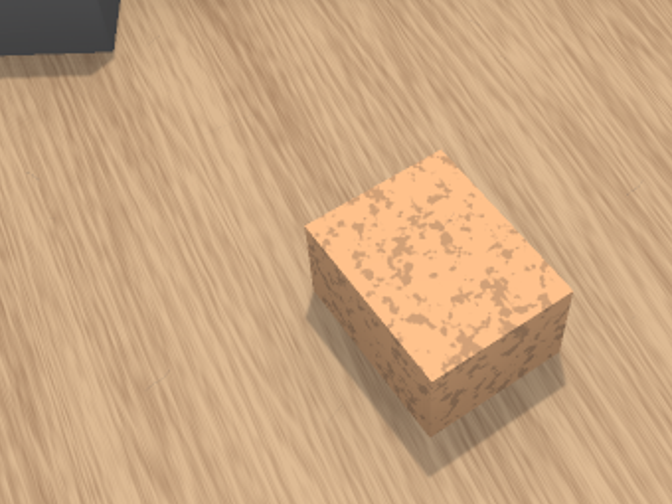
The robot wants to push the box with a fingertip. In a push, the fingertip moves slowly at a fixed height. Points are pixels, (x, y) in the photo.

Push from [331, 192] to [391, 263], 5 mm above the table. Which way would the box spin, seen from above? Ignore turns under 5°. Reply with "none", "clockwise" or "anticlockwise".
none
